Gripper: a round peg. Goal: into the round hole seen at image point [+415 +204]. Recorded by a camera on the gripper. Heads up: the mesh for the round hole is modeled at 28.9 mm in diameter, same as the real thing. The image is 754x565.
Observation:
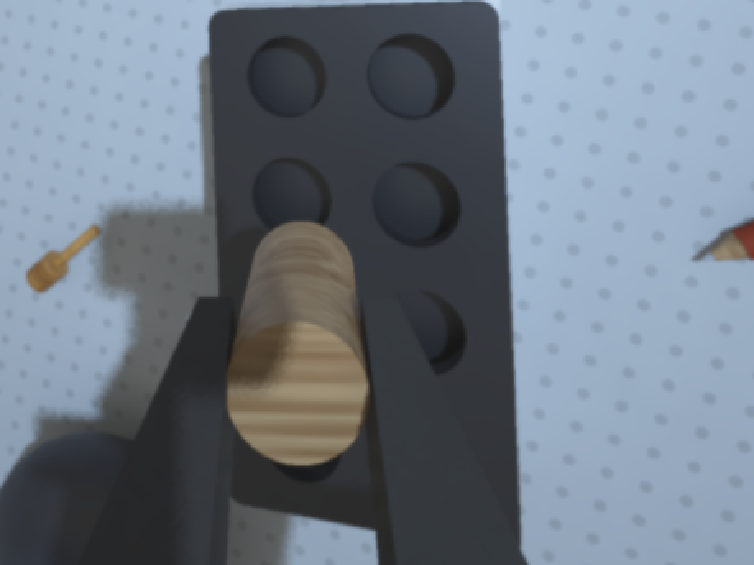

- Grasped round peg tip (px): [302, 271]
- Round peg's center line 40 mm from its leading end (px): [297, 366]
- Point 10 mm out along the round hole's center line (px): [413, 214]
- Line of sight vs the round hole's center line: 18 degrees
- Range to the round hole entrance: 24.6 cm
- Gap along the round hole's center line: 79 mm
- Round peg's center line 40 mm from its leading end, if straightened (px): [252, 362]
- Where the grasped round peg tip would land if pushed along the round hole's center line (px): [354, 179]
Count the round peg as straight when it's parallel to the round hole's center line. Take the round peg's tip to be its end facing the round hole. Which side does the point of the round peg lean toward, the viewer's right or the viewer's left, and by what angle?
The viewer's left, 11°
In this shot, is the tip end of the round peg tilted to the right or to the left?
It's tilted to the left.
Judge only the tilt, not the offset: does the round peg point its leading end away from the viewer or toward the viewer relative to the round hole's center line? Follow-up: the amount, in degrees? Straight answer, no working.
Away, 4 degrees
